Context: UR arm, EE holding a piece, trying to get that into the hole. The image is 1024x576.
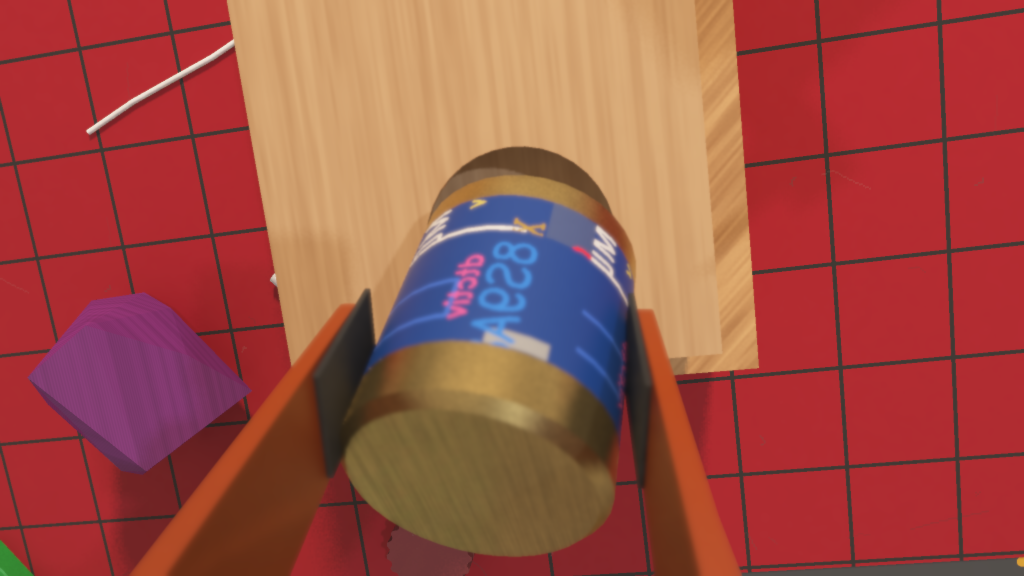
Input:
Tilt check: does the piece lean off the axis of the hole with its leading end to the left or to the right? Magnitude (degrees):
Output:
5 degrees right
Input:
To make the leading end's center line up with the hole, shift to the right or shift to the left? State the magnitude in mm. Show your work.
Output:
Leading end at (529, 258), hole at (520, 243)
Gap along the axis ≈ 22.0 mm
Pushed straight in, it lands at (538, 245)
Its miss has a component of 18.8 px to the right
Scale that way ≈ 4.21 px/mm
Offset = 18.8 / 4.21 = 4.5 mm
Answer: 4.5 mm left
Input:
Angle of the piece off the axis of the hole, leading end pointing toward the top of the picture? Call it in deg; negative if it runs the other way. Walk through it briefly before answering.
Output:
Leading end at (529, 258)
50 mm back along its center line: (477, 461)
If it were straight, that would be at (494, 306)
The difference has a component of 171.4 px toward the bottom of the picture
At about 6.36 px/mm, that's 171.4 / 6.36 = 26.9 mm
Its back end leans asin(26.9 / 50) = 33° that way, so its leading end points toward the top of the picture
Answer: 33
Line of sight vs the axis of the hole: 9 degrees
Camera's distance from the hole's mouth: 17.7 cm
